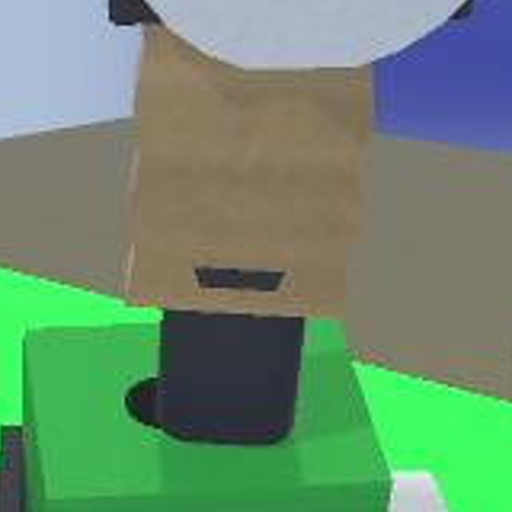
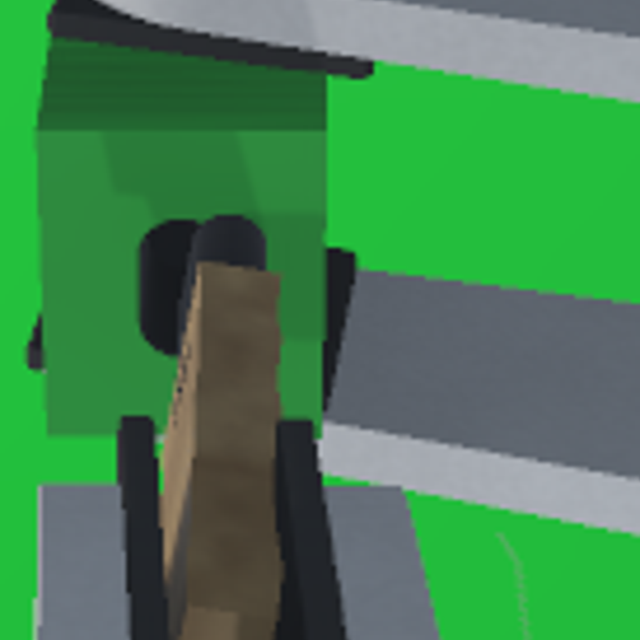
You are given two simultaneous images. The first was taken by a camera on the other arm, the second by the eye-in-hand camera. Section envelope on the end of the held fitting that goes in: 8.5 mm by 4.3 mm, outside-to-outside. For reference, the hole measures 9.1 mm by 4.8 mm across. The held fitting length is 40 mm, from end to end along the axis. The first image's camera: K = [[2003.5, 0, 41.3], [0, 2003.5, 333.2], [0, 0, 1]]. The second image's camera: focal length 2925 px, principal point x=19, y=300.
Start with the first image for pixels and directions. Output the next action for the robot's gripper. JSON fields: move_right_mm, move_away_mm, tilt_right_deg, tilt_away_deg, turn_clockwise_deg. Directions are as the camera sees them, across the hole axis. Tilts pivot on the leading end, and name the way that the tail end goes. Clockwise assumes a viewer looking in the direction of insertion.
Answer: {"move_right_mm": -1.6, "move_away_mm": 2.1, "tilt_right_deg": 0, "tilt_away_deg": 0, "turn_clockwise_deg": -10}

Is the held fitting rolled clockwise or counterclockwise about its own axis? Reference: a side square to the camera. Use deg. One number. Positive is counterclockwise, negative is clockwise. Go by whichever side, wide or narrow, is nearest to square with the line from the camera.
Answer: 2

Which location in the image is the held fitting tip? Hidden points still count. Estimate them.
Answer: x=224, y=423

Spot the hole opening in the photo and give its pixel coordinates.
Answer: x=199, y=401

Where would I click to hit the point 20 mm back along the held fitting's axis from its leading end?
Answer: x=248, y=148

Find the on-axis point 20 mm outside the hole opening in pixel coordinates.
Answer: x=220, y=128

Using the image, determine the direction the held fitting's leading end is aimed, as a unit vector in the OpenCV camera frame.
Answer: [-0.01, 0.79, 0.61]

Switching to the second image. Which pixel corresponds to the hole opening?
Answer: x=182, y=289

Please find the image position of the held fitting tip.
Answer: x=223, y=274

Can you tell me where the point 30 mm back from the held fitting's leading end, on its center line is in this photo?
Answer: x=213, y=580

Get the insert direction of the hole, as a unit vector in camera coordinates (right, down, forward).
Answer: [0.08, -0.51, 0.86]

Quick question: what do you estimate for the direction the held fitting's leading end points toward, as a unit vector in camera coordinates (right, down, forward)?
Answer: [0.08, -0.51, 0.86]

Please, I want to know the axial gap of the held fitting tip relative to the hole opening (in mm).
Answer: 0 mm

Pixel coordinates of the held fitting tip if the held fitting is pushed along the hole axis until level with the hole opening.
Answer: x=223, y=272

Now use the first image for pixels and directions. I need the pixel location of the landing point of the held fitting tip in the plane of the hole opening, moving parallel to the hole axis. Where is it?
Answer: x=223, y=424
